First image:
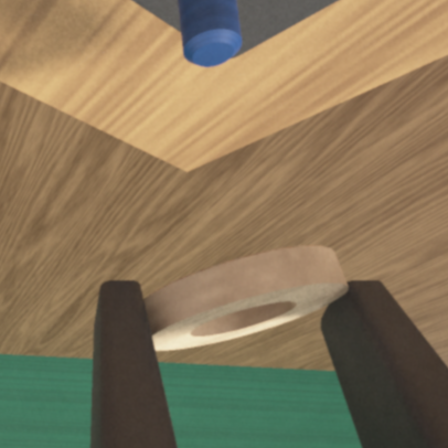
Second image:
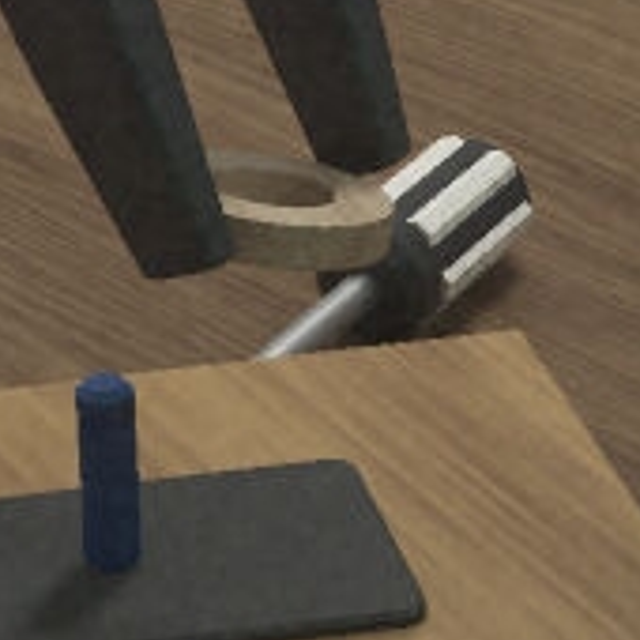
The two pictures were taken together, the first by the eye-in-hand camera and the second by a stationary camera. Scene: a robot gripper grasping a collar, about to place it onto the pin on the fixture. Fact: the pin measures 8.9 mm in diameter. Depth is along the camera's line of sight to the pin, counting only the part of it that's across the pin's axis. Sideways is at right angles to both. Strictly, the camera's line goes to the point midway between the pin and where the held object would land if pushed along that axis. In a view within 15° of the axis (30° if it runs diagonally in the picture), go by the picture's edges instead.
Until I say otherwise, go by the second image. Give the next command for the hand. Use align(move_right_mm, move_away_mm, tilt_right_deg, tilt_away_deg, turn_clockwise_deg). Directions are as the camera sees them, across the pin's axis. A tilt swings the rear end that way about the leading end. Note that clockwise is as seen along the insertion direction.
align(-24.6, 10.5, -9, -9, 0)
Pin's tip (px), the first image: (212, 55)
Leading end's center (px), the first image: (230, 285)
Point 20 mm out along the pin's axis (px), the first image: (225, 167)
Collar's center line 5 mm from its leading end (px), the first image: (239, 311)
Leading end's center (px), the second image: (266, 231)
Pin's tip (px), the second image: (104, 382)
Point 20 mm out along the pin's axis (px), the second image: (98, 262)
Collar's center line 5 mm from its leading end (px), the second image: (270, 198)
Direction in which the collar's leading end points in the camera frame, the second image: [-0.10, 0.98, 0.20]
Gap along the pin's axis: 30 mm
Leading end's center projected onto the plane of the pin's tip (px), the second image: (271, 413)
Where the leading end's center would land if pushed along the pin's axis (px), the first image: (214, 139)
